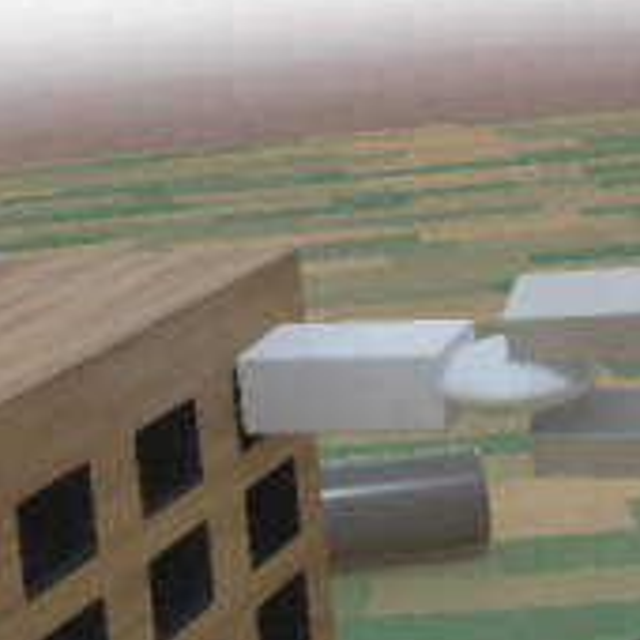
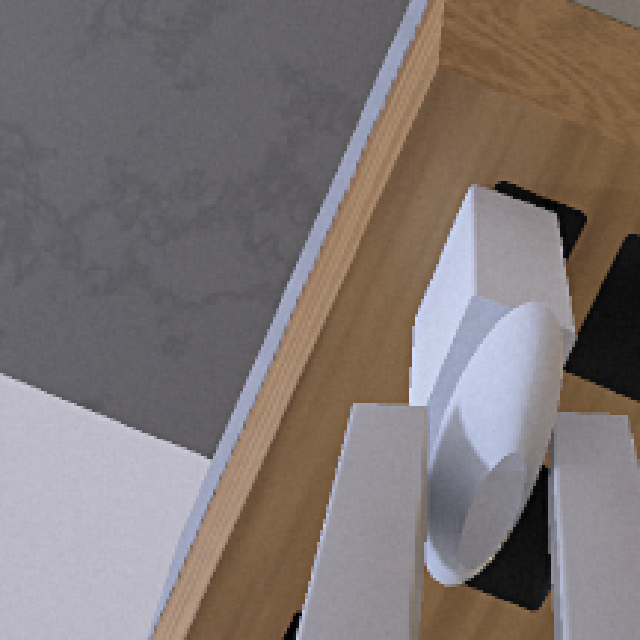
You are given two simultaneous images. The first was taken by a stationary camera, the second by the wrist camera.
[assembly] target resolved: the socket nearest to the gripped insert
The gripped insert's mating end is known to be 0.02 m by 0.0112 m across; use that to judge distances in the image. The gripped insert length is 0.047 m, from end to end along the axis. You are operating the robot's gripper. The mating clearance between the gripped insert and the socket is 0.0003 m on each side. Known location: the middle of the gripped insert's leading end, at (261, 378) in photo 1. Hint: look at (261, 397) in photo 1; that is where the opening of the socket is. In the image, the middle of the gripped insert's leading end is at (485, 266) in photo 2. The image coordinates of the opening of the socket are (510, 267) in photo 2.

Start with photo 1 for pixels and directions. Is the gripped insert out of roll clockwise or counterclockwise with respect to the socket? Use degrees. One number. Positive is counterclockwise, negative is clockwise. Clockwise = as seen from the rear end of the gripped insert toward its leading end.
2

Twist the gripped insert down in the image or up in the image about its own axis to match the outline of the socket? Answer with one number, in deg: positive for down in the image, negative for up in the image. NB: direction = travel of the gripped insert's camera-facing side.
-2

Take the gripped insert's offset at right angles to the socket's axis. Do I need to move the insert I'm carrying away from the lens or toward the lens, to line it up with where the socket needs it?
I need to move it away from the lens.

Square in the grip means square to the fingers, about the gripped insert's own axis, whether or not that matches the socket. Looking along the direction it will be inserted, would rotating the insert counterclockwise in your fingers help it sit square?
Yes

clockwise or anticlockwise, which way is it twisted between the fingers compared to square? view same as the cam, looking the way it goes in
clockwise

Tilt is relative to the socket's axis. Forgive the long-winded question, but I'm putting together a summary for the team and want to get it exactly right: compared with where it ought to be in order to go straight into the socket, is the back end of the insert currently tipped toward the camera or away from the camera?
Away

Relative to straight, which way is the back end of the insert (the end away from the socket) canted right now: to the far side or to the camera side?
Far side
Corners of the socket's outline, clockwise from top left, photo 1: (231, 372), (283, 341), (290, 420), (239, 456)
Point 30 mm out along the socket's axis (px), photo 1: (465, 394)
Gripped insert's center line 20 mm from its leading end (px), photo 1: (398, 375)
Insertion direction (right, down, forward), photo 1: [-0.92, 0.04, 0.38]
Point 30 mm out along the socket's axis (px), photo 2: (512, 415)
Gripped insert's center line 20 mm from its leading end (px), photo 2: (487, 352)
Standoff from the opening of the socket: 1 mm
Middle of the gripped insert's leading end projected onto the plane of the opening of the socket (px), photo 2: (485, 264)
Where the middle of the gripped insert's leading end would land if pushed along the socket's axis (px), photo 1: (257, 378)

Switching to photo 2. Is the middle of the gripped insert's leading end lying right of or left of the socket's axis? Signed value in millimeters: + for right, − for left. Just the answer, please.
-3

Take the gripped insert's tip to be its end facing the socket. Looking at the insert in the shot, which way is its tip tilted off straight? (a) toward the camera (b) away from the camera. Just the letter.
b
